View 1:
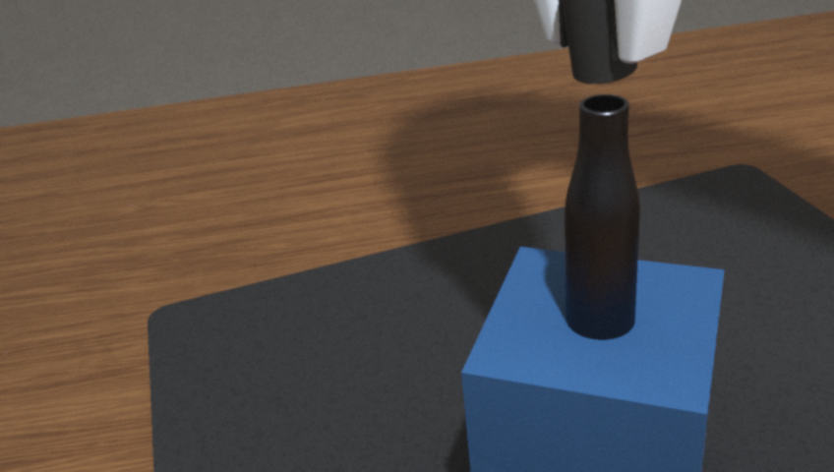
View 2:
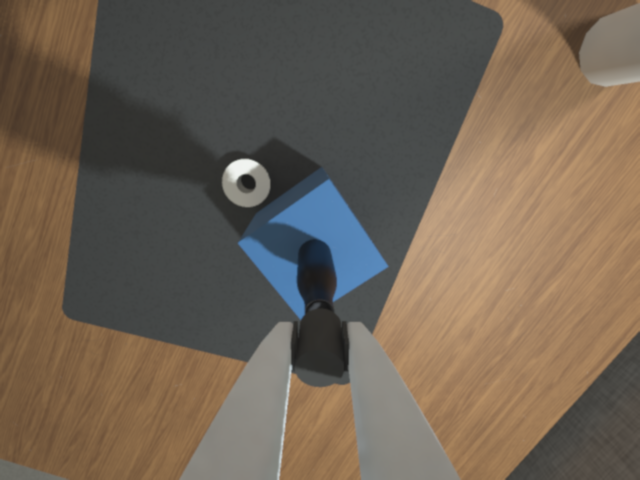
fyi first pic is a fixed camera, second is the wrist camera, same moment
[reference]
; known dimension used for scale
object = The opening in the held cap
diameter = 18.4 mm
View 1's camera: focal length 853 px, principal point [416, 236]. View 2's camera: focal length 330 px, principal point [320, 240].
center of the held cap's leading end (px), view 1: [604, 70]
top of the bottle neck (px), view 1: [603, 103]
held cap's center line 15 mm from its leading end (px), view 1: [599, 29]
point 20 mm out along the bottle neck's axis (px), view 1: [604, 49]
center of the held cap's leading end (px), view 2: [320, 325]
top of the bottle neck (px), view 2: [319, 313]
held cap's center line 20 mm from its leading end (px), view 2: [319, 352]
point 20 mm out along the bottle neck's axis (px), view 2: [321, 333]
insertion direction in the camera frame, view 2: [-0.04, -0.30, 0.95]
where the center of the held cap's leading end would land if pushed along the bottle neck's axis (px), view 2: [319, 313]
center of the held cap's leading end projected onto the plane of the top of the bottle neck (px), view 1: [604, 103]
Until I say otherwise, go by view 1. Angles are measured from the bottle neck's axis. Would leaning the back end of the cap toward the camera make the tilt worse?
Yes
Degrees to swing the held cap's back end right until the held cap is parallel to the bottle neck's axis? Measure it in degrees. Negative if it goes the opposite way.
7
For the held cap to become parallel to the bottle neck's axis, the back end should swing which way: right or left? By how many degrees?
7° right
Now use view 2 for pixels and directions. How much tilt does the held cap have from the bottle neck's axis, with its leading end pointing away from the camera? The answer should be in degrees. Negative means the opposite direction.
-6
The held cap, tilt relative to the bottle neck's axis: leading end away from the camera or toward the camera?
toward
